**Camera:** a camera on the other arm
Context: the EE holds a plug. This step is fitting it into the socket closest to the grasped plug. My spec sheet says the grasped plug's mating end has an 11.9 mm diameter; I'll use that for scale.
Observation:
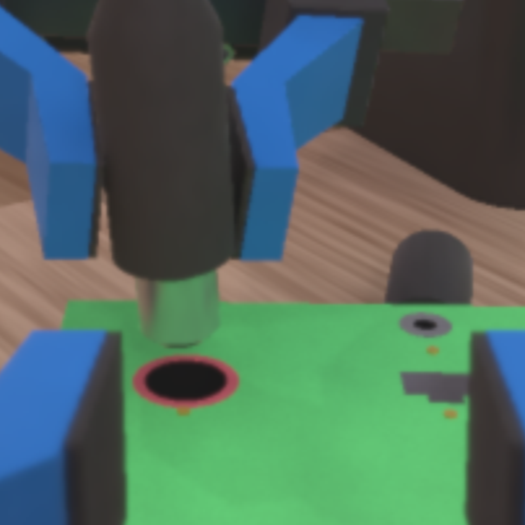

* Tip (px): [181, 332]
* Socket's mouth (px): [186, 380]
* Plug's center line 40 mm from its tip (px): [159, 80]
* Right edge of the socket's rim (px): [227, 380]
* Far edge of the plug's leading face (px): [181, 317]
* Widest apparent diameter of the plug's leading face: 57 px
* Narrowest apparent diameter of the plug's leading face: 30 px
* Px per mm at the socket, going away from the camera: 3.4
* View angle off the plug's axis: 58 deg
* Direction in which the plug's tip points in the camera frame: [0.04, 0.90, 0.43]
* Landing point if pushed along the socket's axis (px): [180, 376]
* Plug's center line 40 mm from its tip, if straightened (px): [183, 71]
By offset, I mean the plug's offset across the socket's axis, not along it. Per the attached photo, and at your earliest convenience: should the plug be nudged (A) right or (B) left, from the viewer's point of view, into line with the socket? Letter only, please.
A
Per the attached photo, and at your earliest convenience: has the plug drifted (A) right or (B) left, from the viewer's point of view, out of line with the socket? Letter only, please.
B
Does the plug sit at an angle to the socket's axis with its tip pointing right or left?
Right
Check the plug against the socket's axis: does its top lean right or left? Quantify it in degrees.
Left, 5 deg
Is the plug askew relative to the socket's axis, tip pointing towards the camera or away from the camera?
Away
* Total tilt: 7 deg
